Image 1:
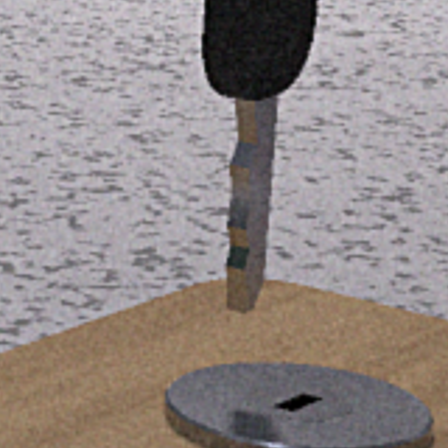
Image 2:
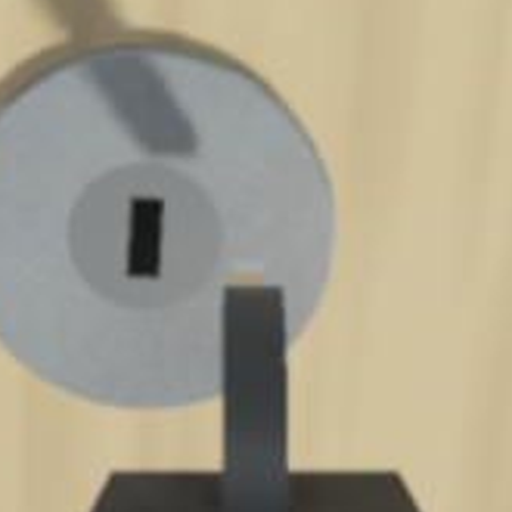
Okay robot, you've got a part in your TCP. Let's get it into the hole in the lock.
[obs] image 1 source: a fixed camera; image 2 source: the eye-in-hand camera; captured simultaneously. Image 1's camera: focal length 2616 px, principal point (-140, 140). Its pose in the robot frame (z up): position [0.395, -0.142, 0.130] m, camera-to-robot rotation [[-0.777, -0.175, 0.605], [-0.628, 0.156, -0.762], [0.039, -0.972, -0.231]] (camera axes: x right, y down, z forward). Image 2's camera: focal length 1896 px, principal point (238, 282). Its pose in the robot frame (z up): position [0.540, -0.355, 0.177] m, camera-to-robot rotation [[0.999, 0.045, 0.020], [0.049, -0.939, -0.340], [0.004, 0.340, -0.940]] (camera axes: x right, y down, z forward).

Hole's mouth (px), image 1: (298, 402)
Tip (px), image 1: (239, 309)
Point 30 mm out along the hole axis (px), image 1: (318, 155)
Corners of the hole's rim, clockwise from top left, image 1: (272, 406), (303, 393), (323, 399), (293, 412)
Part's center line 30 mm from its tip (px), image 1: (258, 61)
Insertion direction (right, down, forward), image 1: [-0.04, 0.97, 0.23]
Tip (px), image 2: (247, 272)
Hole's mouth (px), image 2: (145, 237)
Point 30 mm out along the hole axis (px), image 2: (126, 380)
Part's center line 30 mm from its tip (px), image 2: (252, 435)
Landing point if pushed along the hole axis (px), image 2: (246, 232)
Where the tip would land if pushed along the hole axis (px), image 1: (233, 388)
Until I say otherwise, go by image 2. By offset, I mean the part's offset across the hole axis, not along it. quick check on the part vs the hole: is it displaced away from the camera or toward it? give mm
toward the camera, 1.0 mm
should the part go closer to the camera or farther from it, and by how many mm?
farther from the camera, 1.0 mm
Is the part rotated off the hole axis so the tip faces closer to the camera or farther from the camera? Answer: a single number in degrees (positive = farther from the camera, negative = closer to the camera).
0
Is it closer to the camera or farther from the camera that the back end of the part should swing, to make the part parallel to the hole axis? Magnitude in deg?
0°
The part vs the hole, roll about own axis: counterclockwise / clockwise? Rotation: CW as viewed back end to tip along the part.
Counterclockwise
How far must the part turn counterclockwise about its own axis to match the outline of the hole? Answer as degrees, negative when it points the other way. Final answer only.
-4
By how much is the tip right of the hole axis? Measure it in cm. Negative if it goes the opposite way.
0.83
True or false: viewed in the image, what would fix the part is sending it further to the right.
False
